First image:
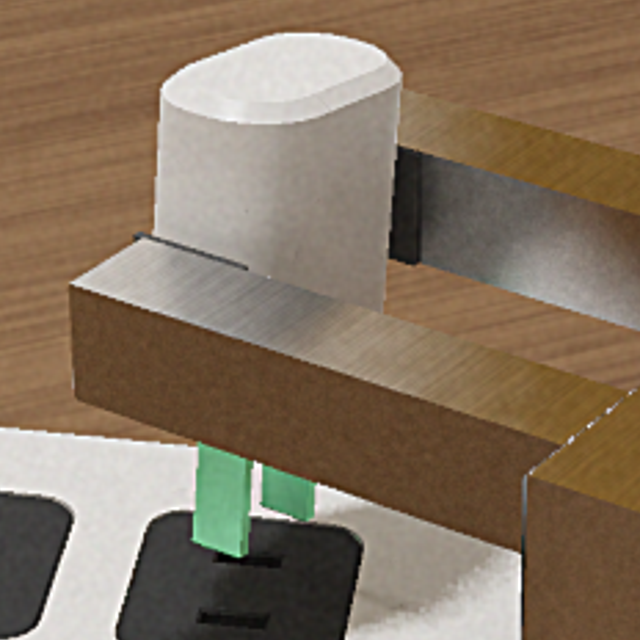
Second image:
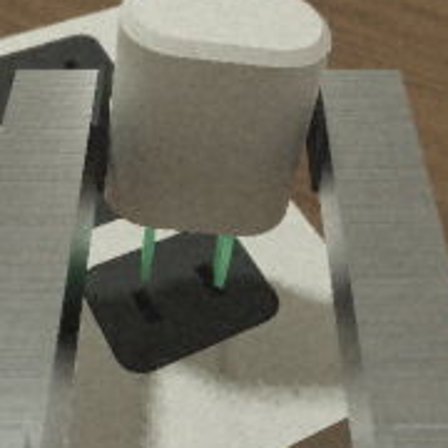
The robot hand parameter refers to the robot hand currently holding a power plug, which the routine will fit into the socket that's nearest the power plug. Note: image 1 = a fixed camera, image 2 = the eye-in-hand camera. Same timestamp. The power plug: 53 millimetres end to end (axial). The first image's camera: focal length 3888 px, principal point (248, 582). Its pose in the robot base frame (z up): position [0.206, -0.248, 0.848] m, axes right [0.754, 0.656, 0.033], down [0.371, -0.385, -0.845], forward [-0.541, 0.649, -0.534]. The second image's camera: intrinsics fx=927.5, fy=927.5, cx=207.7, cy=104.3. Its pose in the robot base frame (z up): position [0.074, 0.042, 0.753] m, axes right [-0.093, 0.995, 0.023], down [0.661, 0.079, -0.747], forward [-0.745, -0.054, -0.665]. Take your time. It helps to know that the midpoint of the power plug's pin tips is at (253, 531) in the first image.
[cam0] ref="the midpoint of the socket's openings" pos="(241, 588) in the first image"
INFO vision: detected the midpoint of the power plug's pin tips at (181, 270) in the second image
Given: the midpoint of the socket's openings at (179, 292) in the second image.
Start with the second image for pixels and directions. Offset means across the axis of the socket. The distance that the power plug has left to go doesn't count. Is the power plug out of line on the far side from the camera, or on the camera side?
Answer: On the camera side, 1.0 mm.

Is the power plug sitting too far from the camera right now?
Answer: No

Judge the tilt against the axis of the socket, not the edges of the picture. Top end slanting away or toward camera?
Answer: away

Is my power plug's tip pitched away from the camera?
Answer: No.

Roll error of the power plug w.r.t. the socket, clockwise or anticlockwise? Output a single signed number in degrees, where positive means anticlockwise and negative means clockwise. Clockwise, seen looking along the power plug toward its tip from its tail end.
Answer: -28

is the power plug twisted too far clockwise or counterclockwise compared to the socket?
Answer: clockwise

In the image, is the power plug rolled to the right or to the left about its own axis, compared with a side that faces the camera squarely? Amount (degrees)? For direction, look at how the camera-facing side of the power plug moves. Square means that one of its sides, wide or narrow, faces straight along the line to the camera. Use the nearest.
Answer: 7° right

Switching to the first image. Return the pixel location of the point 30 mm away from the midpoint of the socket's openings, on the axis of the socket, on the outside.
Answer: (250, 349)

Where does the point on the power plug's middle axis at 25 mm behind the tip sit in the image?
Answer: (267, 318)

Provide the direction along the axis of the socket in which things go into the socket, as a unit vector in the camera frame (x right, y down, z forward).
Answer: [-0.03, 0.84, 0.53]

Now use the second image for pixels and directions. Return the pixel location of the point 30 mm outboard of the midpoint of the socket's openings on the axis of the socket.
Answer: (179, 175)

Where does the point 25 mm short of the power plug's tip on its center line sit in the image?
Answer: (200, 164)

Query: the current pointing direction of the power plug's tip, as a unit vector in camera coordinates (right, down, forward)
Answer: [-0.14, 0.77, 0.62]

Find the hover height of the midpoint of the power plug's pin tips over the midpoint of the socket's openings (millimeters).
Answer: 7.4

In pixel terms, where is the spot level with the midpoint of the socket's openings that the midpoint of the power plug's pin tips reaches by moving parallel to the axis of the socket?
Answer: (181, 297)

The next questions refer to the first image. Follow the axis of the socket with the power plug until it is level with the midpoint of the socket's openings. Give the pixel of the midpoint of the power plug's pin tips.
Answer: (251, 589)

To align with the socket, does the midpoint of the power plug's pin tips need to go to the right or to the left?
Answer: Left

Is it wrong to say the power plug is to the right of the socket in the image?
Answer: No
